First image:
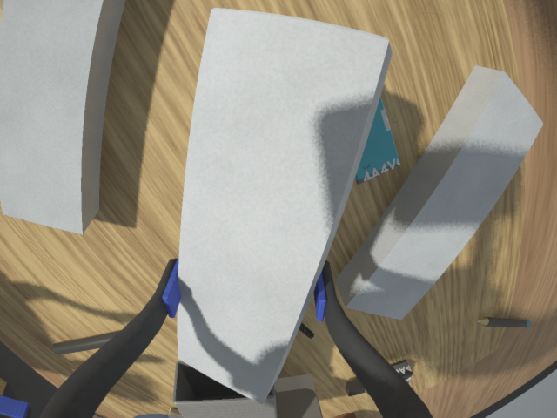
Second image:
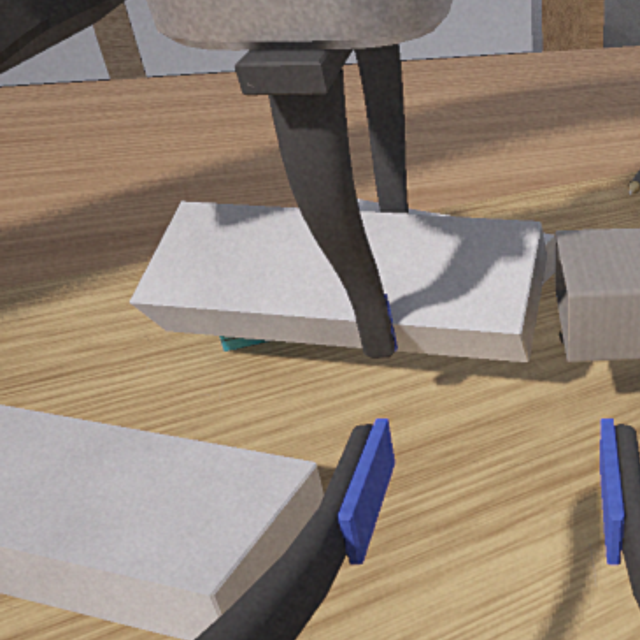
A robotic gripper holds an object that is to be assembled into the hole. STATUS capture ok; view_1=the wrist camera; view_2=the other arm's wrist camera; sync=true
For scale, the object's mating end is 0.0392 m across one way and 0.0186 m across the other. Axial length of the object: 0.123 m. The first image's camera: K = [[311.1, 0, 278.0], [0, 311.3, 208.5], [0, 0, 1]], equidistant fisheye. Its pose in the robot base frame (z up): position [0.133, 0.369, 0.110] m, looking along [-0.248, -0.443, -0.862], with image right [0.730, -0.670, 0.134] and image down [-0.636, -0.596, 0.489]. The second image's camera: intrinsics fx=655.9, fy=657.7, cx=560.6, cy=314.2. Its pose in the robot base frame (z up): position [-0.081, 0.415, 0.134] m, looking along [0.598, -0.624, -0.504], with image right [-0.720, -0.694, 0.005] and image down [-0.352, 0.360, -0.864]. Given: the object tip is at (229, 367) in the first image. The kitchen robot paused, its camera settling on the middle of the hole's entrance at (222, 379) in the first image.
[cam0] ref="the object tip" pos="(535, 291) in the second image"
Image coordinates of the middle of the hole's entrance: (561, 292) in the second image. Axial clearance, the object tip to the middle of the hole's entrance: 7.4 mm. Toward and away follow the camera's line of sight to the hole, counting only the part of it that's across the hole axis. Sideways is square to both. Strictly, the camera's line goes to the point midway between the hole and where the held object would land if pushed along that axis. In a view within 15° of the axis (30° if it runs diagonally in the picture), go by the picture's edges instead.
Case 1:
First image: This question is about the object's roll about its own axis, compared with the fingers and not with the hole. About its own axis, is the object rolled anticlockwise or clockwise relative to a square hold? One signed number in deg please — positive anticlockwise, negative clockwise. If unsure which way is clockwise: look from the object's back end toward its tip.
-22.8
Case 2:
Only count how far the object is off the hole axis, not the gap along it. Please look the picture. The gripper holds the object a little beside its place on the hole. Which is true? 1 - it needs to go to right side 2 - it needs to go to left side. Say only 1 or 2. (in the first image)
2
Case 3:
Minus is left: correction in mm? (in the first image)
-4 mm
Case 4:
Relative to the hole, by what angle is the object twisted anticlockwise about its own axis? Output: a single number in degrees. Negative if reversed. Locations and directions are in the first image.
-30.7
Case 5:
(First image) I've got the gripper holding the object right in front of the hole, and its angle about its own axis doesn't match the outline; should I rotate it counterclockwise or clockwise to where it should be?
Rotate it 30.7° counterclockwise.
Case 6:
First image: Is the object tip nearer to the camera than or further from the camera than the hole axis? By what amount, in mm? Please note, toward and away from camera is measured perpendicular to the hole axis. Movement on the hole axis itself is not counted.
Further, 1 mm
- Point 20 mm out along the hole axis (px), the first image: (214, 354)
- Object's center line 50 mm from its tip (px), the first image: (247, 279)
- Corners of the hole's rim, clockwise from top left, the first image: (178, 362), (266, 356), (272, 395), (175, 400)
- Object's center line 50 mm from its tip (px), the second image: (380, 280)
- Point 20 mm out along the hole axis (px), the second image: (494, 295)
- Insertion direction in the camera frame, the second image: [1.00, -0.04, 0.08]
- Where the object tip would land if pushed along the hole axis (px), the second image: (559, 290)
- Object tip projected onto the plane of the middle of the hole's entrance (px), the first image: (231, 375)
